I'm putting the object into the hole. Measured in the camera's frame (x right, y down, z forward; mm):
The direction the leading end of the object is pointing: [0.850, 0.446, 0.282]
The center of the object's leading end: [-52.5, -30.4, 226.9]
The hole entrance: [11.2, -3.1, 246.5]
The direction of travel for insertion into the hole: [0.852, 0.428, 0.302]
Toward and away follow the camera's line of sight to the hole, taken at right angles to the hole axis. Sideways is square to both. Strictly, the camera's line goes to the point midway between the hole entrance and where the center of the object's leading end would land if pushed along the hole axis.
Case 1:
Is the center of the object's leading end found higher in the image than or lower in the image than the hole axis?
lower
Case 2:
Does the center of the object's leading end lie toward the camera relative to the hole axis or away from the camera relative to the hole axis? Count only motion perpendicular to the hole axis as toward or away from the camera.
away
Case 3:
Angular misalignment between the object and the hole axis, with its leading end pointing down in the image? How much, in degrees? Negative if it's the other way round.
1
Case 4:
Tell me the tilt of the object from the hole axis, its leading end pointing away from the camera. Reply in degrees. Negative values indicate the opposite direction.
-1
